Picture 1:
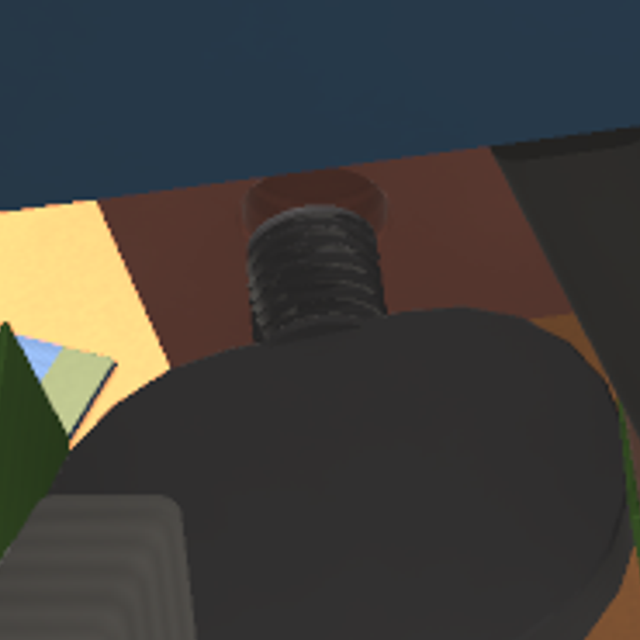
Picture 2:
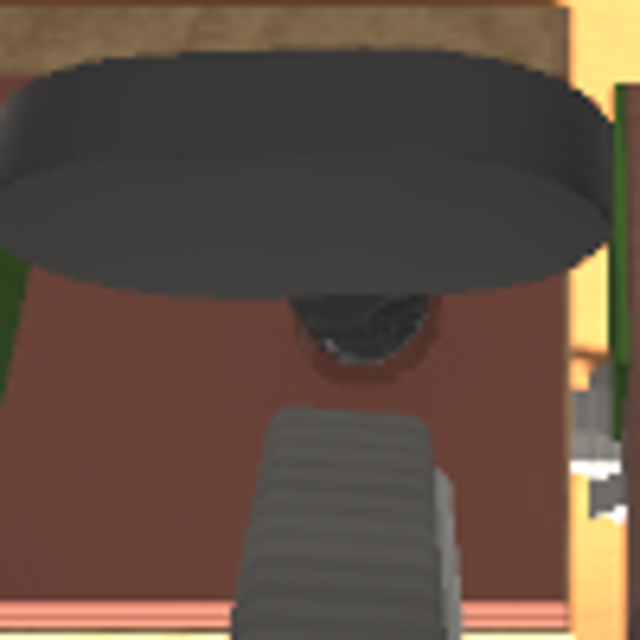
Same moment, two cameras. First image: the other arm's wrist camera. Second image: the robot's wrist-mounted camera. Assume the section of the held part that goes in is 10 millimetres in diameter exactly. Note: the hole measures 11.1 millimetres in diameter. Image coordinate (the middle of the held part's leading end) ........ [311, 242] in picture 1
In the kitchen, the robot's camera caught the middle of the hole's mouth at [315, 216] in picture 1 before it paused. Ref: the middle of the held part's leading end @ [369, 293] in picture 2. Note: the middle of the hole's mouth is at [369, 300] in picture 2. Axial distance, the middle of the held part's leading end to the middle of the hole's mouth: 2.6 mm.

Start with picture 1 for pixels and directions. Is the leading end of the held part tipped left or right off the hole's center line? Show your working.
Leading end at [311, 242]
30 mm back along its center line: [350, 594]
If it were straight, that would be at [307, 594]
The difference has a component of 43.3 px right
At about 15.28 px/mm, that's 43.3 / 15.28 = 2.8 mm
Its back end leans asin(2.8 / 30) = 5° that way, so its leading end points left
So: Left
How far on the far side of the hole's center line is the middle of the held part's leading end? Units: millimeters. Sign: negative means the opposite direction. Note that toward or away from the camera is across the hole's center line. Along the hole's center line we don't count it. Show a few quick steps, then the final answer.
Picture 1: leading end at [311, 242], hole at [315, 216]
Picture 2: leading end at [369, 293], hole at [369, 300]
Let g be the gap along the axis, d the offset away from picture 1's camera, and s the offset to the right in picture 1
s ≈ -0.3 mm
In picture 1 it looks 2.0 mm out along the axis: 0.77 g + 0.63 d = 2.0
In picture 2 it looks 0.2 mm across the axis (right is positive): 0.63 d - 0.78 s = 0.2
Solving: g = 2.6 mm, d = -0.1 mm
So: -0.1
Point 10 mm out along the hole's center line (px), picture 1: [314, 321]
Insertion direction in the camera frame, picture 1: [-0.15, -0.72, 0.68]
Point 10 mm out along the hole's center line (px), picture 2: [356, 265]
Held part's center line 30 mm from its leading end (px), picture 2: [283, 152]
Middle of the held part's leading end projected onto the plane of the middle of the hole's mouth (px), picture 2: [372, 302]
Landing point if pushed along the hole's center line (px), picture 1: [311, 216]
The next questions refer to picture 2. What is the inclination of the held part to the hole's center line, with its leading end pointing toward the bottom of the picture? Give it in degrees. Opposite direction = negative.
2
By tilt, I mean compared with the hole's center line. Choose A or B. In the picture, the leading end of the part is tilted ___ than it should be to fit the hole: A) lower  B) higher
A
